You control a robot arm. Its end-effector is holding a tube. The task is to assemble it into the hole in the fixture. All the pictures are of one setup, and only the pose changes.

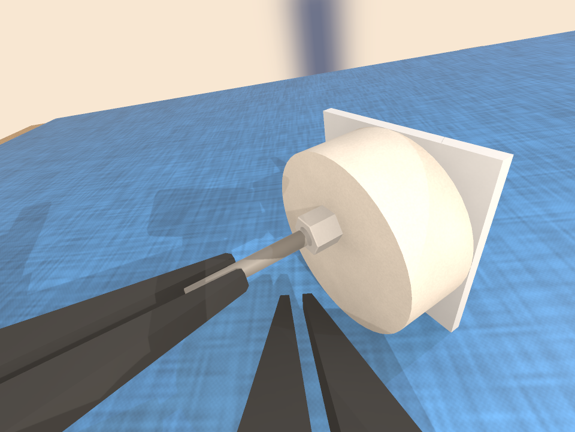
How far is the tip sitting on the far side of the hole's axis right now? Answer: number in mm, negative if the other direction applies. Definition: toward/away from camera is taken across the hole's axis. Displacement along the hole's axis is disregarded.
0
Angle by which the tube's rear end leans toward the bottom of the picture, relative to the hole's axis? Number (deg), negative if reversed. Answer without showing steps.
0

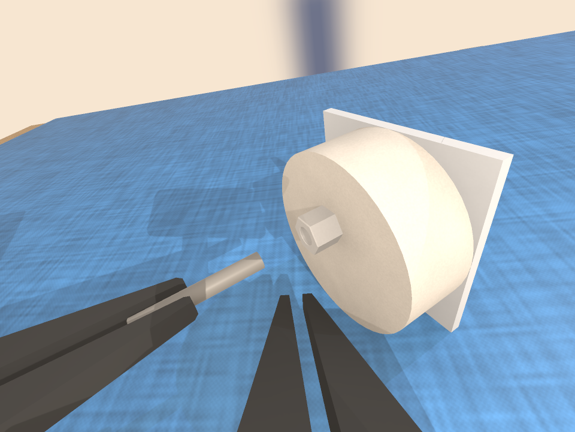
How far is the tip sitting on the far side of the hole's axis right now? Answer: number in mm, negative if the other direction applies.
0
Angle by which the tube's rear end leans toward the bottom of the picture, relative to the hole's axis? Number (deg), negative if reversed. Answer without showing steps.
0

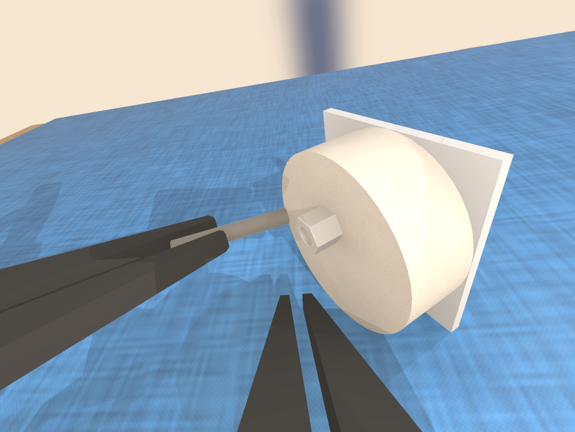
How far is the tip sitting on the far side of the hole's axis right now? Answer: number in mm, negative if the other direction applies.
6
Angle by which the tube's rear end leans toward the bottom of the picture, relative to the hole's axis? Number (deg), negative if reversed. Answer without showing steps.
-10

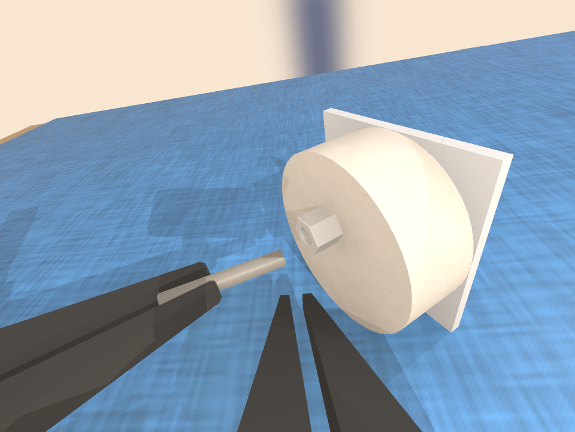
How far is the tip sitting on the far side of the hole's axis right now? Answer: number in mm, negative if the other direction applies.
2
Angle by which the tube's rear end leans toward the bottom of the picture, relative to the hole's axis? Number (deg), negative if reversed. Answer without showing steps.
-7

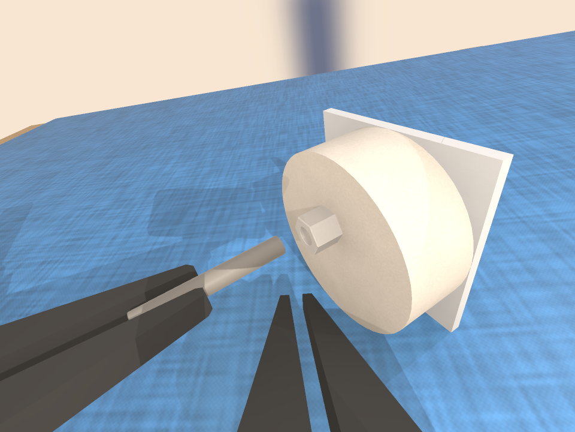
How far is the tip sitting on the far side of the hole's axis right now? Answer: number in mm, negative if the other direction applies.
-15
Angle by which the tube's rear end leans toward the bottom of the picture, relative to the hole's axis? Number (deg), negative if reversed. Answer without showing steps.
1

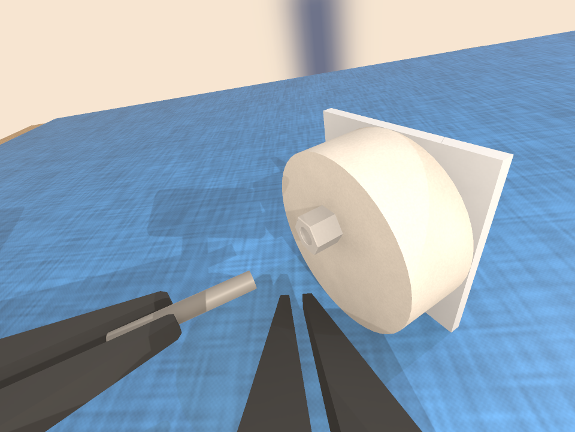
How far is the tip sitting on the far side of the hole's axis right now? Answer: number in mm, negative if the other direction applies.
-5
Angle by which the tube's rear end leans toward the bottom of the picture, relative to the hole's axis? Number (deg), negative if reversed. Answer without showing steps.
-4
